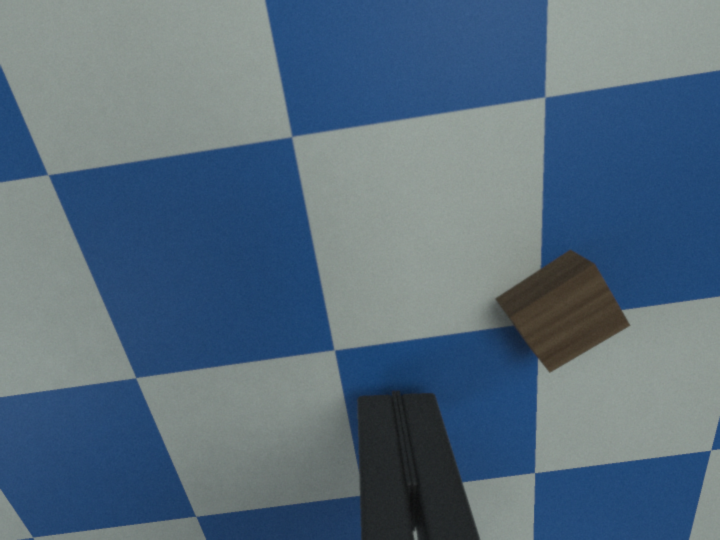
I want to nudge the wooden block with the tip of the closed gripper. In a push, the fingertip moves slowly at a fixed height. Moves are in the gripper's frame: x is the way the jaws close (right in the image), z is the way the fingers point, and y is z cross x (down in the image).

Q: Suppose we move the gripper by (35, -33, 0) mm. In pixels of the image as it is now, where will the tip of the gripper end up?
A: (535, 301)

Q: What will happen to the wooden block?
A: It slides, and turns clockwise by about 35° (seen from above).
